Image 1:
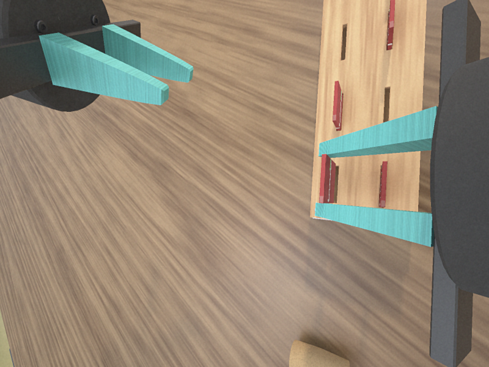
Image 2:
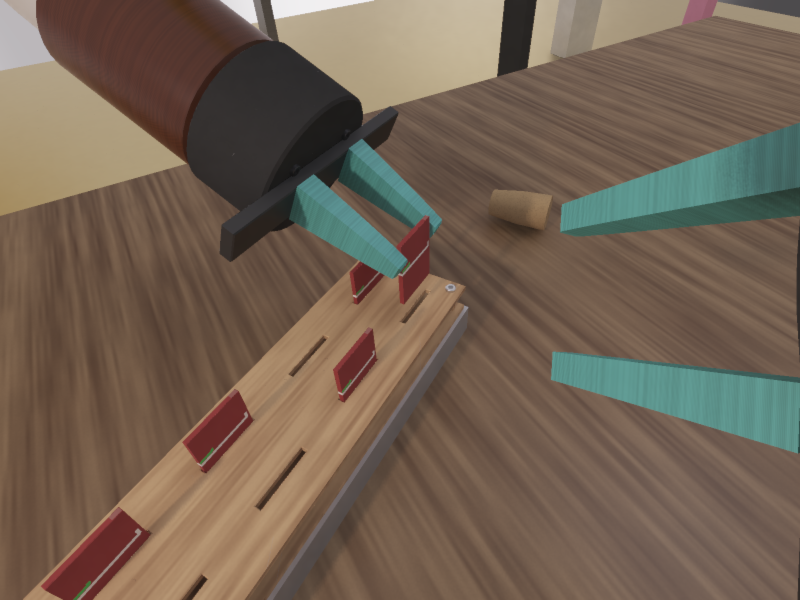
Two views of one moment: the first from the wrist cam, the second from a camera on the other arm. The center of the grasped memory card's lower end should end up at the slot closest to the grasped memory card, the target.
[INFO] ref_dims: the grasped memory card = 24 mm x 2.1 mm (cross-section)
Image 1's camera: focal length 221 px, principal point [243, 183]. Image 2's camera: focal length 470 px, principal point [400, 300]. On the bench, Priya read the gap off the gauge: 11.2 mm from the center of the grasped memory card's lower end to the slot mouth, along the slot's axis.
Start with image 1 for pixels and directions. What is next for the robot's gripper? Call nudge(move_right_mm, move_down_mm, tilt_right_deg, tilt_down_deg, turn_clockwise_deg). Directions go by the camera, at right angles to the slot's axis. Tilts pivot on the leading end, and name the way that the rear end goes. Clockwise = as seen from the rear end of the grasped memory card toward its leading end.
nudge(0.0, -0.3, 0, 0, 0)
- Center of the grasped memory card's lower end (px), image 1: [332, 183]
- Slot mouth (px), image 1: [335, 184]
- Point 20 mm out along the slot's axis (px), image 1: [330, 181]
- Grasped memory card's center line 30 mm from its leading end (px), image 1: [323, 178]
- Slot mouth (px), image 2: [415, 305]
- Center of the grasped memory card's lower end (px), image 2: [415, 287]
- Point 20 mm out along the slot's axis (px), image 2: [414, 273]
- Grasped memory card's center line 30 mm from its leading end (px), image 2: [413, 234]
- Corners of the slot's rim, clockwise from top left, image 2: [425, 288], [430, 290], [405, 323], [400, 321]
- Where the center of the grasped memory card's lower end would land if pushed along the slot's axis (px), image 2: [415, 305]
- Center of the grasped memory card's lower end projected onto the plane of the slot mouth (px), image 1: [335, 184]
